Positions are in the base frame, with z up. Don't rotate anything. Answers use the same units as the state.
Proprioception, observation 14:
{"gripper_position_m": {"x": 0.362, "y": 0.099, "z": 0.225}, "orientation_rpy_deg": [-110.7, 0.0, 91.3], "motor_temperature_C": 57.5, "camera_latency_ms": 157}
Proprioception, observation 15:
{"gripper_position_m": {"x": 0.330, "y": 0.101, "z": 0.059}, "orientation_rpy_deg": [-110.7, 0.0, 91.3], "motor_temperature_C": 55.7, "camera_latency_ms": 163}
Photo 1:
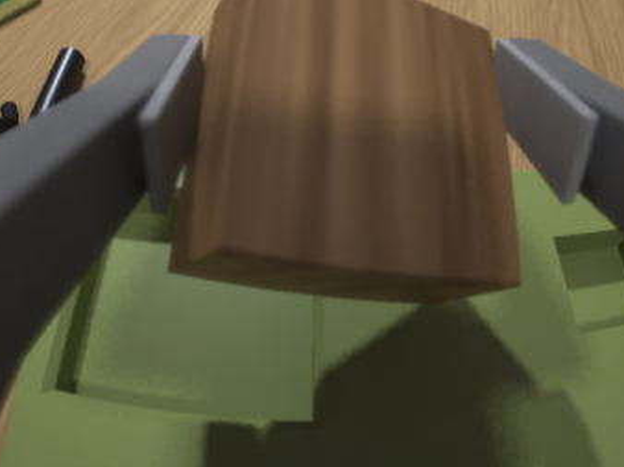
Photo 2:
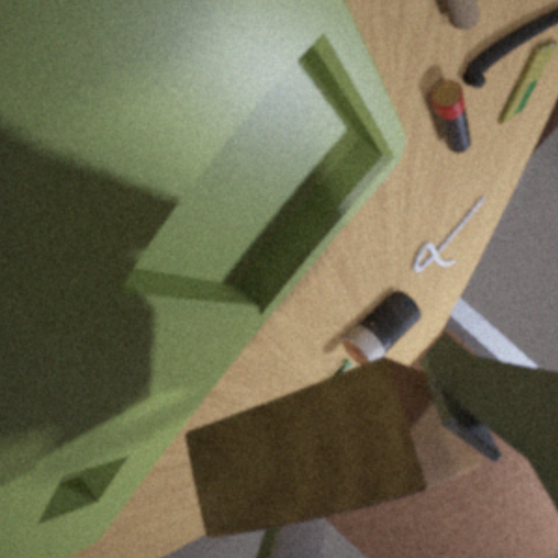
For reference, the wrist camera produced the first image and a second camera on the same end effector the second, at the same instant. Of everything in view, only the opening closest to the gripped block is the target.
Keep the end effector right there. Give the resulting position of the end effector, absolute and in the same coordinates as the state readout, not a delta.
{"x": 0.330, "y": 0.101, "z": 0.059}

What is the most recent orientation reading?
[-110.7, 0.0, 91.3]

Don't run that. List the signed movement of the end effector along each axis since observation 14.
{"x": -0.032, "y": 0.002, "z": -0.166}
